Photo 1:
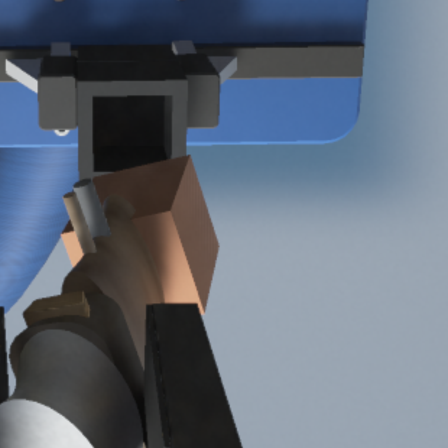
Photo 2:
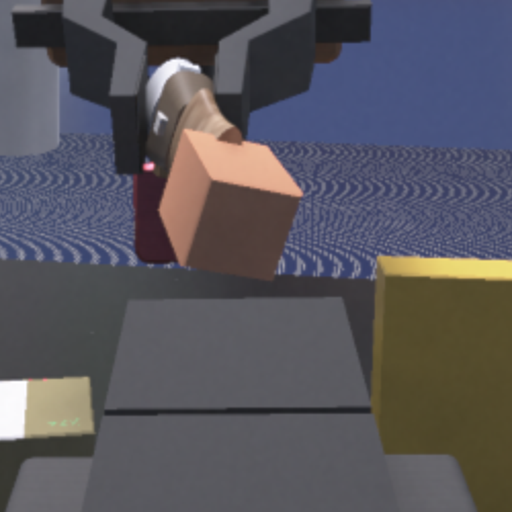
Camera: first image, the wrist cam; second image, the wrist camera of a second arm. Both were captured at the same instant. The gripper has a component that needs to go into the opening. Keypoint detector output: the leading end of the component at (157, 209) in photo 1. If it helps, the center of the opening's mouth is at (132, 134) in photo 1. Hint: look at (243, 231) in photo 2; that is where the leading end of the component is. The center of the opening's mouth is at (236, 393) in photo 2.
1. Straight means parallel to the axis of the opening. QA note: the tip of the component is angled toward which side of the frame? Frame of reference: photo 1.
Right

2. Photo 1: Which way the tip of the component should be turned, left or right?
It should be turned to the left.

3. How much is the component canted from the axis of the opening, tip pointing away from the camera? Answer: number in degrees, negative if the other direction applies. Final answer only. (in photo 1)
-2

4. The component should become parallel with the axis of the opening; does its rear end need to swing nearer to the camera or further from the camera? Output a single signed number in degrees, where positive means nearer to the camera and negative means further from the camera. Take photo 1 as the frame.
2

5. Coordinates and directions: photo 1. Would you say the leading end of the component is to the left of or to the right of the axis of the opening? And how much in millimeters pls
Right, 2 mm

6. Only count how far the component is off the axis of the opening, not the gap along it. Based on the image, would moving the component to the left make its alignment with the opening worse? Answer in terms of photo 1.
No

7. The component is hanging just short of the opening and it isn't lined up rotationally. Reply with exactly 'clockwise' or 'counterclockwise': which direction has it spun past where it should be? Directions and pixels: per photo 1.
counterclockwise

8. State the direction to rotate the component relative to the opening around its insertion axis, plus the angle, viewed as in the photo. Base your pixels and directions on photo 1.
clockwise, 18°

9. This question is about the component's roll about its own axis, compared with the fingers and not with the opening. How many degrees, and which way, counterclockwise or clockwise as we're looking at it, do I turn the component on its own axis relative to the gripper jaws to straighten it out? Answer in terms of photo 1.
19 degrees clockwise

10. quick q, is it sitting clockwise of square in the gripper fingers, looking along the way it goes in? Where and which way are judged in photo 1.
no
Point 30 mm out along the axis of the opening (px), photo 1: (140, 178)
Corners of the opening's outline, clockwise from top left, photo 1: (92, 96), (172, 95), (171, 171), (93, 172)
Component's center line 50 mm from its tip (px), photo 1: (89, 384)
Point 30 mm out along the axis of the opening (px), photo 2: (234, 276)
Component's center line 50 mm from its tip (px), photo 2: (184, 128)
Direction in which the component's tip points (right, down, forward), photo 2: [0.22, 0.30, -0.93]
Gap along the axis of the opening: 48 mm
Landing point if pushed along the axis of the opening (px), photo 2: (251, 400)
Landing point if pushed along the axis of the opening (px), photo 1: (139, 130)

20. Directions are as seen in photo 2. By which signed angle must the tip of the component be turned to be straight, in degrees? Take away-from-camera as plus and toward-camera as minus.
-5°

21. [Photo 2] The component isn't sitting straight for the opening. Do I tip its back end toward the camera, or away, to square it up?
Away
